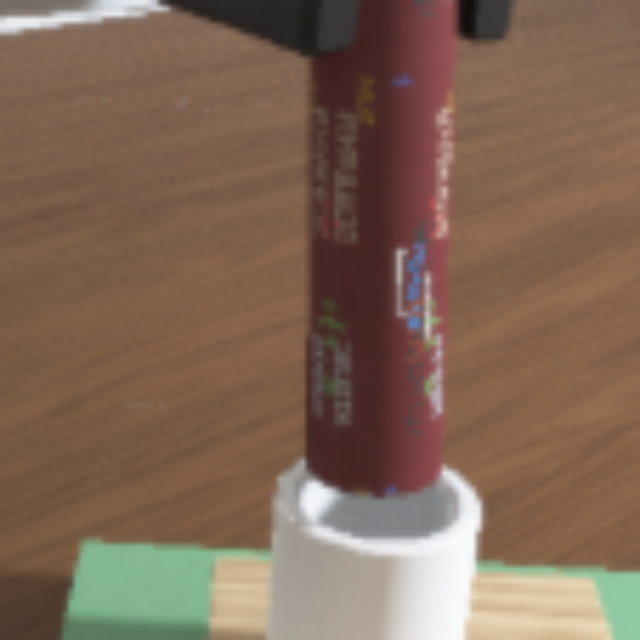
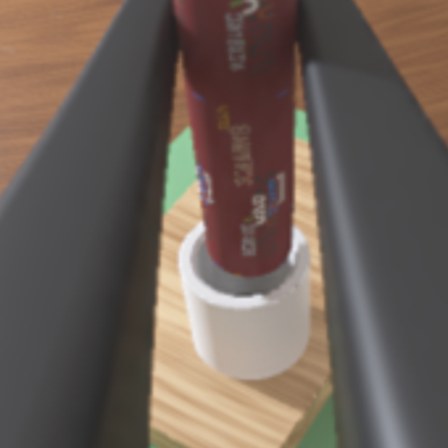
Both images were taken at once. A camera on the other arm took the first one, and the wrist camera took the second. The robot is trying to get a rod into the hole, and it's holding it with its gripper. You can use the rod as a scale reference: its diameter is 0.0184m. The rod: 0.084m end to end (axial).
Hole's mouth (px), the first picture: (378, 496)
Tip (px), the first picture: (374, 467)
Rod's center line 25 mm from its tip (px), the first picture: (377, 292)
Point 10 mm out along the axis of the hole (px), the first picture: (384, 431)
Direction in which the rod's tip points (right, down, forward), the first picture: [0.00, 0.96, 0.27]
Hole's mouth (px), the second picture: (244, 255)
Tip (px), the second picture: (249, 240)
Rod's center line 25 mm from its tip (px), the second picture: (245, 173)
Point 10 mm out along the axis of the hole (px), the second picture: (242, 228)
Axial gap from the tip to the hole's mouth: 5.0 mm
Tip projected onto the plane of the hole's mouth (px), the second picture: (251, 254)
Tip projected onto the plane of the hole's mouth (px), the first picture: (371, 499)
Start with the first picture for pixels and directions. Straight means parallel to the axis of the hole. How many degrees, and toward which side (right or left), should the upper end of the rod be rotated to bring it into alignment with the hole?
4° to the right
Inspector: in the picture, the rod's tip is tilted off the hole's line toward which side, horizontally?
Right
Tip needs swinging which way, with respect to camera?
Away from the camera.
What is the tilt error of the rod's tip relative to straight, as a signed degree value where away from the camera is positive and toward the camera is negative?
-4°
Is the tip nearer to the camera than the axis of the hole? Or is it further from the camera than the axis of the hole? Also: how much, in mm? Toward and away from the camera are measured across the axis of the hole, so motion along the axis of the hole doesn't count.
1.1 mm nearer
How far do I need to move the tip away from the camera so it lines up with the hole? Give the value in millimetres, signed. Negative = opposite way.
1.1
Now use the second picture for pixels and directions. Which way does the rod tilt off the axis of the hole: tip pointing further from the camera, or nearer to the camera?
Further
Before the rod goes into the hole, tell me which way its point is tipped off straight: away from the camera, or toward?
Away
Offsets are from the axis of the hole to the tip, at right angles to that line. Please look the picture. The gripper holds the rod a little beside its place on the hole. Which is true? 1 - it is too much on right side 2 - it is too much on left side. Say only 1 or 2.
1
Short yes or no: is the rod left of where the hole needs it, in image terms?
No
